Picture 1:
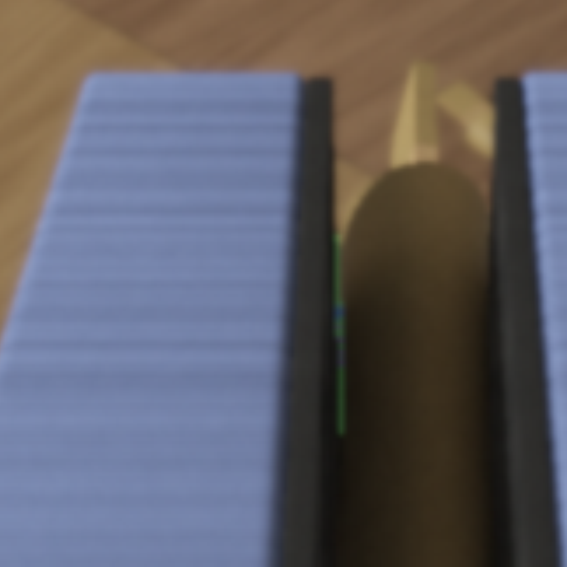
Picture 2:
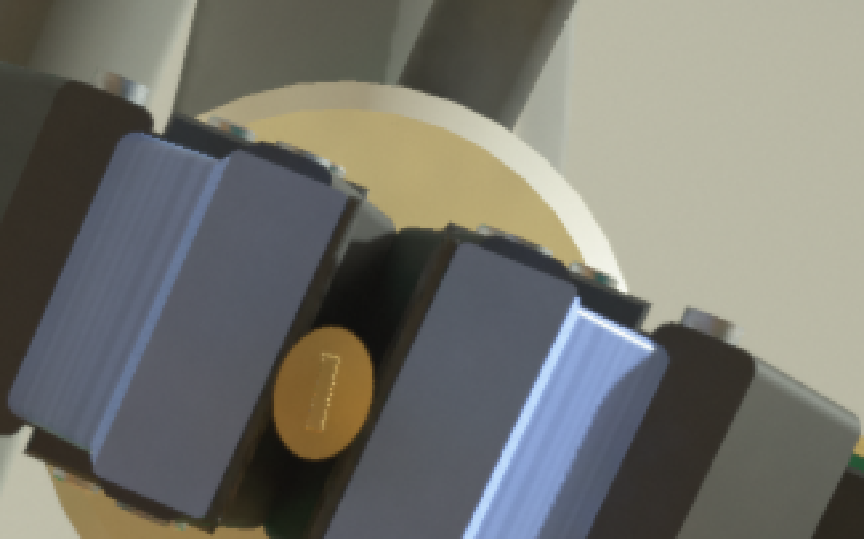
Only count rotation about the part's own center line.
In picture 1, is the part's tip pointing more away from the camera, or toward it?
Away

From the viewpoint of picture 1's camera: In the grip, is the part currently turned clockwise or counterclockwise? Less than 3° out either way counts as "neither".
Clockwise

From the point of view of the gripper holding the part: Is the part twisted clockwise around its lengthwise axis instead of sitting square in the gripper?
Yes

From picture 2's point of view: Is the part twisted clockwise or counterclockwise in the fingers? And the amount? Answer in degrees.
Counterclockwise, 11°
